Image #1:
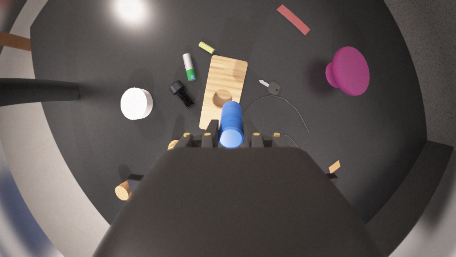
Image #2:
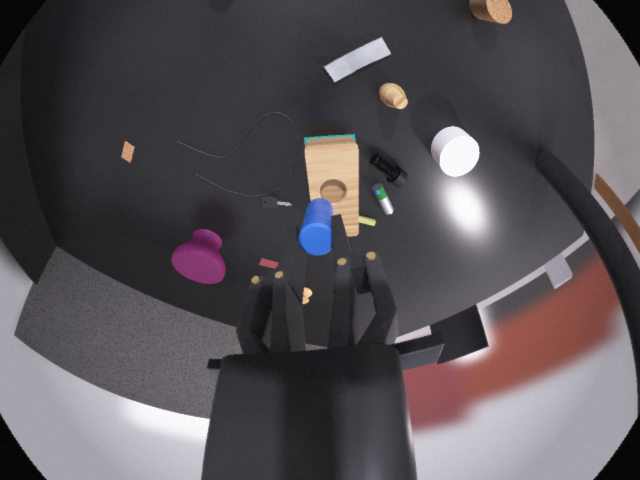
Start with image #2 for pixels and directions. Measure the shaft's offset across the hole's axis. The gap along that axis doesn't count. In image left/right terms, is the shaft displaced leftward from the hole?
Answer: Yes
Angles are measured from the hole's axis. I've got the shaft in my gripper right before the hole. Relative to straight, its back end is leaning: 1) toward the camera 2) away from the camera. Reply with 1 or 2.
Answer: 1
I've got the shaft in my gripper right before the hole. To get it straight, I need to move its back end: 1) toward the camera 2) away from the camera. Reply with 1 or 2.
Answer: 2
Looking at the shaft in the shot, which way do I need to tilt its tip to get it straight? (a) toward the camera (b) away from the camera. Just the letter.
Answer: a
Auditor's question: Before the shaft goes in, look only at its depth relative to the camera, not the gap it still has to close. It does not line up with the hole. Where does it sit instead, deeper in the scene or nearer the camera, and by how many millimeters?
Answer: Nearer the camera, 3 mm
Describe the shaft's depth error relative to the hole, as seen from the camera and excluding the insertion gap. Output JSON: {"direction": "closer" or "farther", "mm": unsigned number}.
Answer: {"direction": "closer", "mm": 3}
